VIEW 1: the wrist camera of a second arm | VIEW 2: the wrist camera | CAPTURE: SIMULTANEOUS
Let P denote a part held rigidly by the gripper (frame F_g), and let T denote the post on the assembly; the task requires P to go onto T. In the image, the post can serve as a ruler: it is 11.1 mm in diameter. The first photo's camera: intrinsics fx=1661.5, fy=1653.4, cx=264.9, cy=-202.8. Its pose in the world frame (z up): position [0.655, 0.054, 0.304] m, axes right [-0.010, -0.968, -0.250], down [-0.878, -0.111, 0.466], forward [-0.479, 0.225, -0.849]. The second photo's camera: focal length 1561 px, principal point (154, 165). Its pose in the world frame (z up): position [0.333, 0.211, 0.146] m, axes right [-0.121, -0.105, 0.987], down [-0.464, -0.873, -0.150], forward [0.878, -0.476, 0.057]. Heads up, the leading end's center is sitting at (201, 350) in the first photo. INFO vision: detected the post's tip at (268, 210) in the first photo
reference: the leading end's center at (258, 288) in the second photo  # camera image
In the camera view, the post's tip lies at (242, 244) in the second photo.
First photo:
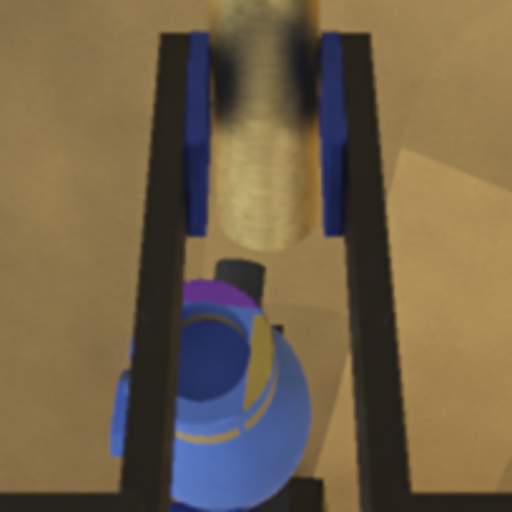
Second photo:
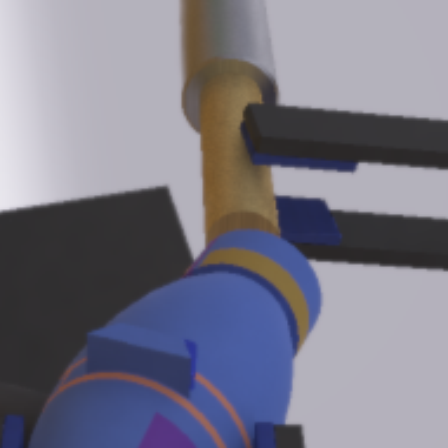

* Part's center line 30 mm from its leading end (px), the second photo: (173, 410)
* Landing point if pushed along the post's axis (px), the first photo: (193, 207)
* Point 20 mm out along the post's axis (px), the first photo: (270, 322)
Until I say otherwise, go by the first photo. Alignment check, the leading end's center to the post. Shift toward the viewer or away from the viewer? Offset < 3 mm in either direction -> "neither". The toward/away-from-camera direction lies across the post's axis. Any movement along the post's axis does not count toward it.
neither
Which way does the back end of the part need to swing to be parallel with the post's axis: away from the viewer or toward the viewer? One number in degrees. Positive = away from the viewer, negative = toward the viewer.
-22
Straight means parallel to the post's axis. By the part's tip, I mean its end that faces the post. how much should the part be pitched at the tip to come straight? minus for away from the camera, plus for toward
-22°
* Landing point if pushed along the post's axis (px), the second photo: (248, 194)
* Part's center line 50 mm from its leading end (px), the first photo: (227, 436)
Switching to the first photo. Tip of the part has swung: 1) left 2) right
1
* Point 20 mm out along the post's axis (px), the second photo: (249, 317)
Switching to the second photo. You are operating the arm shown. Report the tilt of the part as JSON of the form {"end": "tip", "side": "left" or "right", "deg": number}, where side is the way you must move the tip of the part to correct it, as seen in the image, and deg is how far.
{"end": "tip", "side": "left", "deg": 22}
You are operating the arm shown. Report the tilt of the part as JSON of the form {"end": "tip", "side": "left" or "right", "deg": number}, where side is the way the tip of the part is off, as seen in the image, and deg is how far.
{"end": "tip", "side": "right", "deg": 22}
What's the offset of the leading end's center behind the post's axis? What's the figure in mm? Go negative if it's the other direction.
-8.1
